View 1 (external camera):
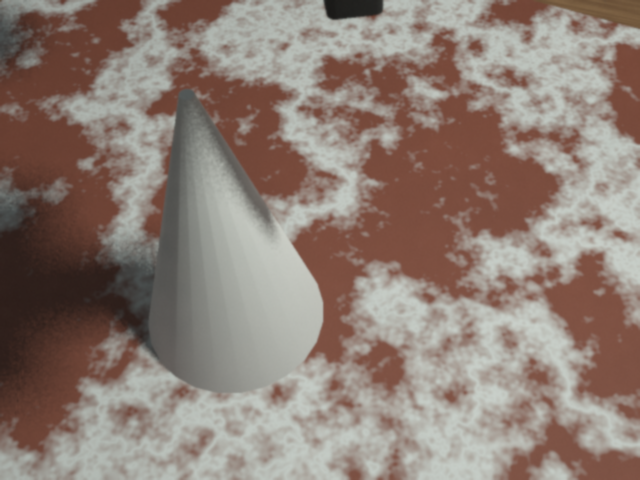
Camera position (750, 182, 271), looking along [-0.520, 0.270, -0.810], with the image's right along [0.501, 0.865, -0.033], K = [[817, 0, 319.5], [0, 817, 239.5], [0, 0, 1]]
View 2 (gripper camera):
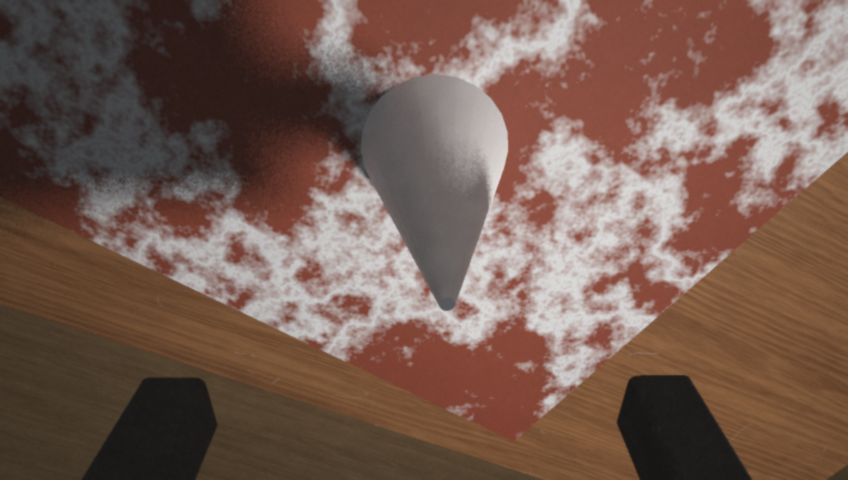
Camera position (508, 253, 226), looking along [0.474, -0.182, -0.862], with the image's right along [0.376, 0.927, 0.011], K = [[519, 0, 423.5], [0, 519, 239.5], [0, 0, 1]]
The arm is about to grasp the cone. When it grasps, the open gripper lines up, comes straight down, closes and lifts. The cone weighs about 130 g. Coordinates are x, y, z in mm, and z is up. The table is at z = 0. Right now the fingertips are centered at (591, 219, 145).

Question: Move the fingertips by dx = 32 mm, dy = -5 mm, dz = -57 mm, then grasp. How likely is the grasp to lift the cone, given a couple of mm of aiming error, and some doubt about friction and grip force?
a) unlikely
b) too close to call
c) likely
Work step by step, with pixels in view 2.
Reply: Open fingertips: (307, 338) and (568, 337)
Their height above the table: 88 mm
Way in: clear.
Between the pads: nothing. They close 18 mm to the side of it.
Answer: a
